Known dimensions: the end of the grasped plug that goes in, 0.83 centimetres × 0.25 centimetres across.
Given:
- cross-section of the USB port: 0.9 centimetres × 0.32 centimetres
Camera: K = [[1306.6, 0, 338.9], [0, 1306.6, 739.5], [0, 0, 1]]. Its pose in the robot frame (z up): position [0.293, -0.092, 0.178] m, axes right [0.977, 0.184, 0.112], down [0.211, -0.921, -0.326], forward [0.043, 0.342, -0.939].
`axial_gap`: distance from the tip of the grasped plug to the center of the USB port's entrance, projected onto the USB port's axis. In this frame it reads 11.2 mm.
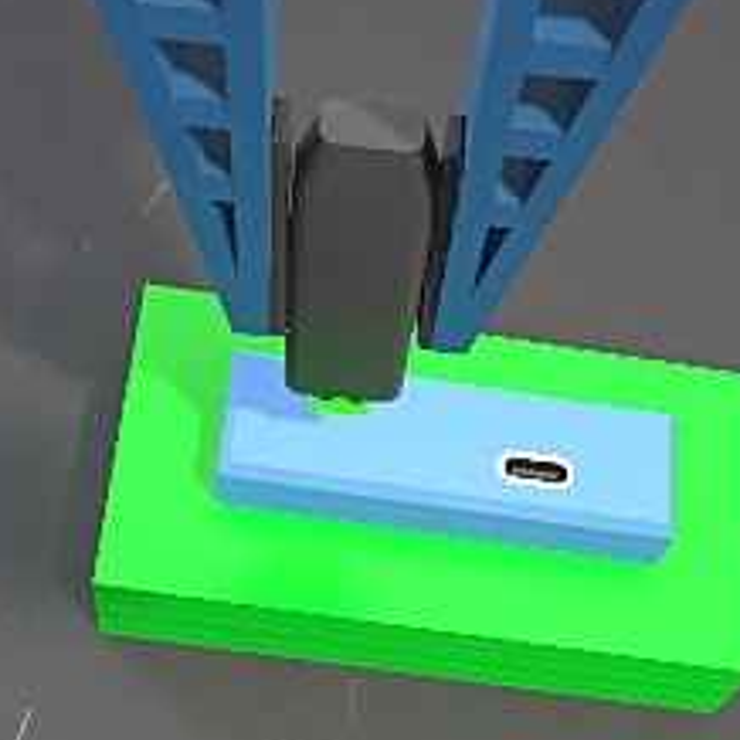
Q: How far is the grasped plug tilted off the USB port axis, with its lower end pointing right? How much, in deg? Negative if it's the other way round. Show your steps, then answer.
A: Lower end at (340, 406)
30 mm back along its center line: (359, 244)
If it were straight, that would be at (372, 244)
The difference has a component of 12.6 px left
At about 9.54 px/mm, that's 12.6 / 9.54 = 1.3 mm
Its back end leans asin(1.3 / 30) = 2° that way, so its lower end points right
So: 2

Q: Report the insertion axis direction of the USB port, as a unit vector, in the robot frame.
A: [0.00, 0.00, -1.00]

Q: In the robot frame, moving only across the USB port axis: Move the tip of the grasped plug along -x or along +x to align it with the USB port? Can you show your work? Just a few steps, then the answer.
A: Move right ≈ 27.0 mm, along [0.99, -0.12, 0.00]
Move farther from the camera ≈ 8.0 mm, along [0.12, 0.99, 0.00]
x: 27.0 × 0.99 + 8.0 × 0.12 = 27.7 mm
So: +x

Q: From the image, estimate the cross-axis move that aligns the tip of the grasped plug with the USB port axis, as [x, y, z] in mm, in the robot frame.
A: [27.8, 4.6, 0.0]

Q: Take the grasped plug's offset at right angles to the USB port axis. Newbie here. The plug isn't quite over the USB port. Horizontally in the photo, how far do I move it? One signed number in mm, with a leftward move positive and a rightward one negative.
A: -27.0 mm

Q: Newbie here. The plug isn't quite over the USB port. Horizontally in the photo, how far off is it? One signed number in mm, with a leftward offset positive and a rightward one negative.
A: +27.0 mm

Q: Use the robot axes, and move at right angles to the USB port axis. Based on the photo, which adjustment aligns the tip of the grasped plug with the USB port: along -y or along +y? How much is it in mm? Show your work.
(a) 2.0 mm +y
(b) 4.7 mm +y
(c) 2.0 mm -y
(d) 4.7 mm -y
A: Move right ≈ 27.0 mm, along [0.99, -0.12, 0.00]
Move farther from the camera ≈ 8.0 mm, along [0.12, 0.99, 0.00]
y: 27.0 × -0.12 + 8.0 × 0.99 = 4.7 mm
So: b

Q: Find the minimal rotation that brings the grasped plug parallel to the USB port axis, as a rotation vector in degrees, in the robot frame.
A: [-1, 3, 0]
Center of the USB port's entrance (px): (535, 470)
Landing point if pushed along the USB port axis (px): (330, 453)
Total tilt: 3°
